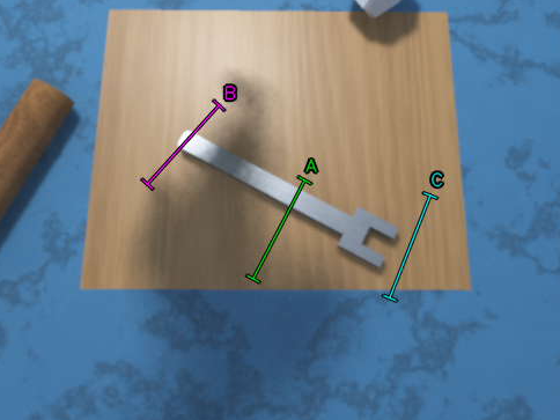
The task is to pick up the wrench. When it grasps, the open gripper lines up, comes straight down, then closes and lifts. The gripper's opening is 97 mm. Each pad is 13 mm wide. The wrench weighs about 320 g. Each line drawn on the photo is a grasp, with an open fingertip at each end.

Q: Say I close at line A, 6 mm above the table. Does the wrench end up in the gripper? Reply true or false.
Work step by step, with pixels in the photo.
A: Open fingertips: (253, 278) and (304, 180)
Way in: clear.
The fingers overlap it by 4 mm from their tips.
Width at the pads: 16 mm
Once gripped, the pads press on it head-on.
Weight: about 320 g
Center of mass: (292, 197), 3 mm horizontally from the middle of where it's gripped
The pads can hold that.
Answer: true
